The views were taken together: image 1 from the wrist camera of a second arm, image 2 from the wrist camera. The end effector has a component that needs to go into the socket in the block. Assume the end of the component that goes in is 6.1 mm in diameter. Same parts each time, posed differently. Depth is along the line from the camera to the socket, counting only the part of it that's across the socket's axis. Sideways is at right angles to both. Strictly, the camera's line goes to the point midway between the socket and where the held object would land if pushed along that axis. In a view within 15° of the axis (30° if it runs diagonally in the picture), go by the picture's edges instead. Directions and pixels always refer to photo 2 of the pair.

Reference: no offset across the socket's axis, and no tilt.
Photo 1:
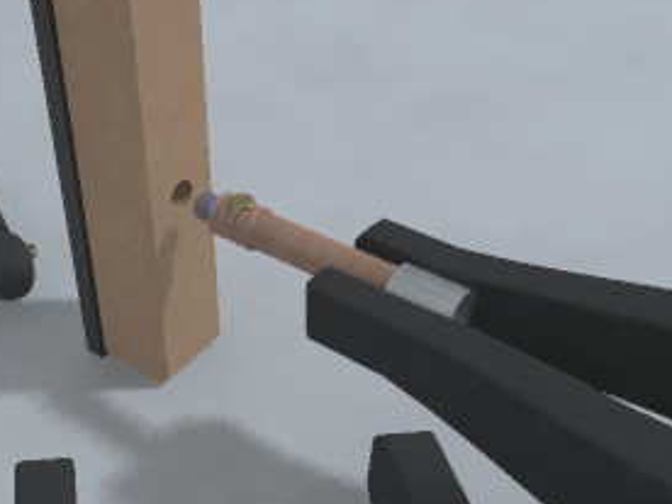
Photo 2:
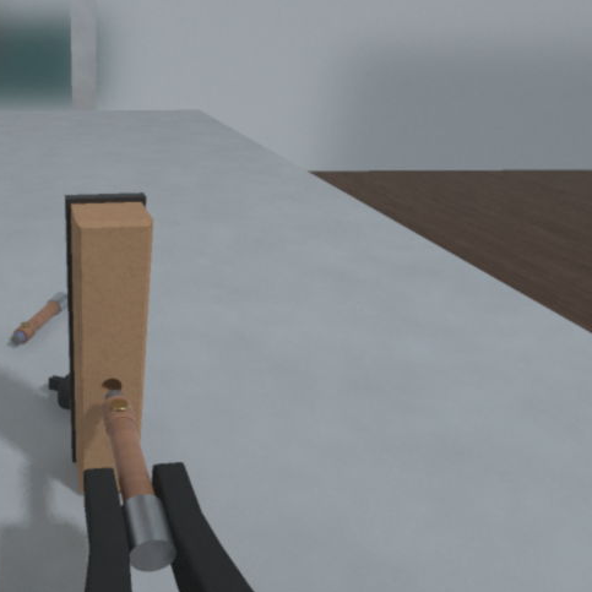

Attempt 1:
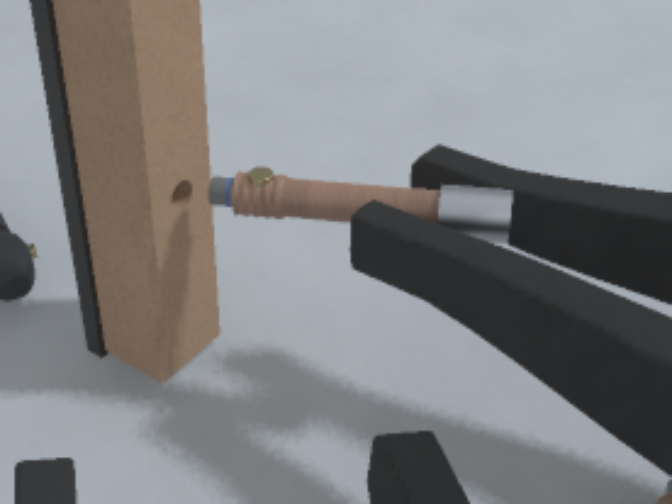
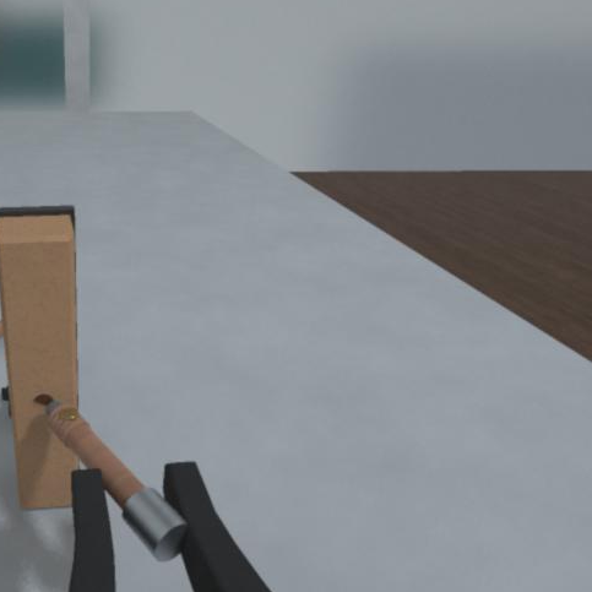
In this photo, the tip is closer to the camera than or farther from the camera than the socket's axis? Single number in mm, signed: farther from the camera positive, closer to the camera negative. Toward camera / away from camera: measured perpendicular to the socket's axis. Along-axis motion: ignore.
-1.8
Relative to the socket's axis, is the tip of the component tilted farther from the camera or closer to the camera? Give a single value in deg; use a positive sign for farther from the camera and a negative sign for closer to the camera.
1
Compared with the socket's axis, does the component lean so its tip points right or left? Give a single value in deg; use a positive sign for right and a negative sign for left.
-25
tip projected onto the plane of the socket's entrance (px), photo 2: x=53, y=397

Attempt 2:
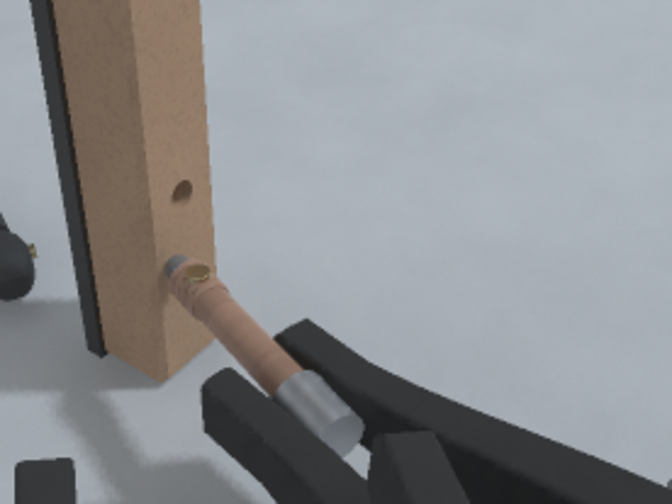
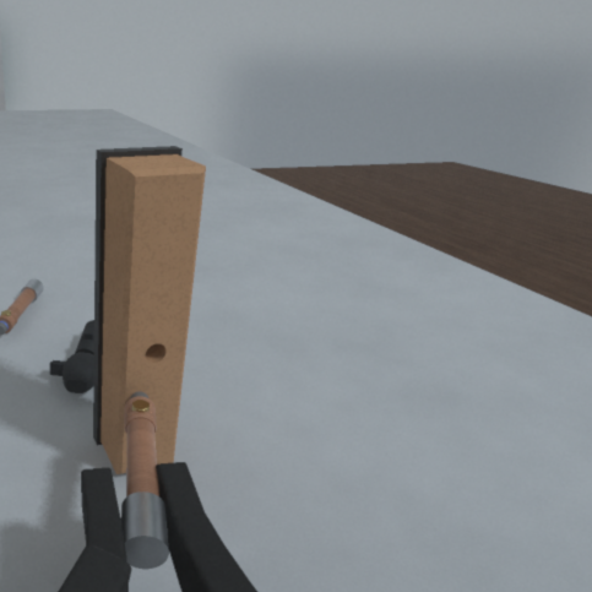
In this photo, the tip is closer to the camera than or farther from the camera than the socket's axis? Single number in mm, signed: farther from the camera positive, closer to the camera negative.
10.7
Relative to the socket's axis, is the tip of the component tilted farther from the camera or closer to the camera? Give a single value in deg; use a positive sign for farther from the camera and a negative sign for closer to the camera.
12
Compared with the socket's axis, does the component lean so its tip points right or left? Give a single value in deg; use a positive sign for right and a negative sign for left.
16
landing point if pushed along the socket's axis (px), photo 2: x=138, y=397

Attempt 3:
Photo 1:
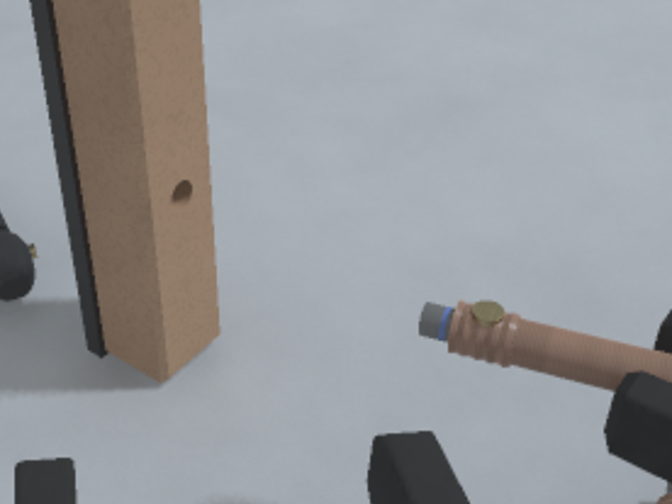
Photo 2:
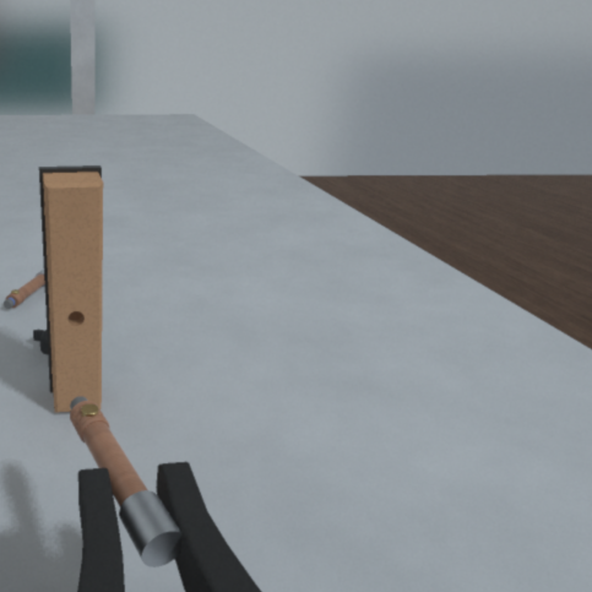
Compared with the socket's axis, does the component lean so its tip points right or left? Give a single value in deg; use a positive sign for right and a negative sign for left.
-14
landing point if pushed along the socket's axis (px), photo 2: x=67, y=319
